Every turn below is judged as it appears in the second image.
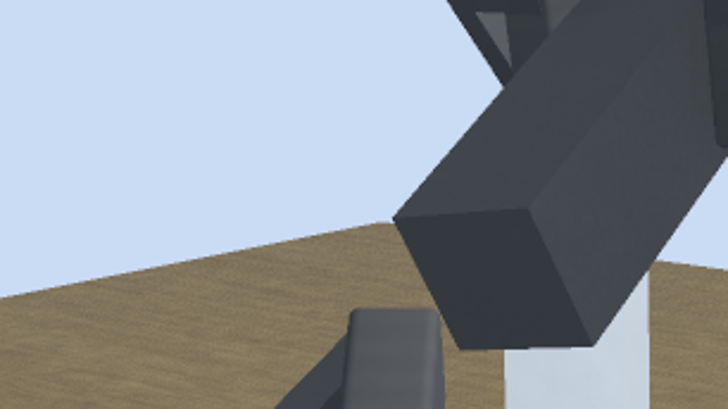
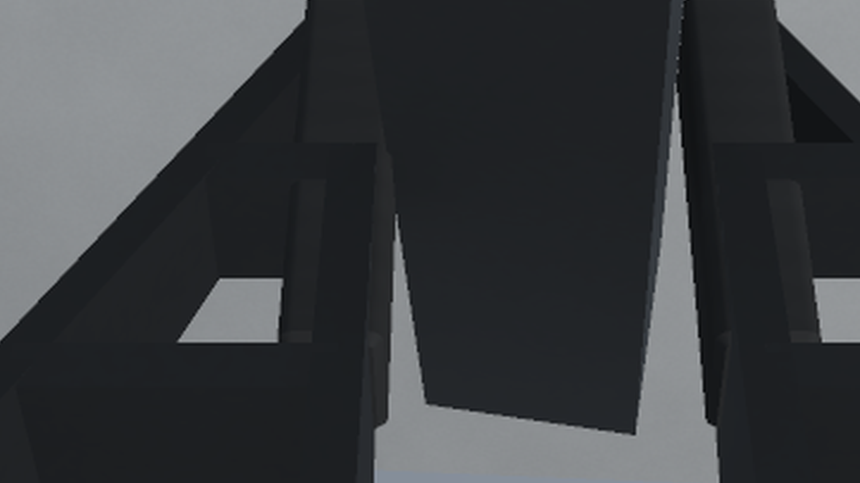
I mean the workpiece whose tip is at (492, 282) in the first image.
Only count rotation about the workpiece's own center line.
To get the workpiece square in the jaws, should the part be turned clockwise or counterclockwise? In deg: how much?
counterclockwise, 9°
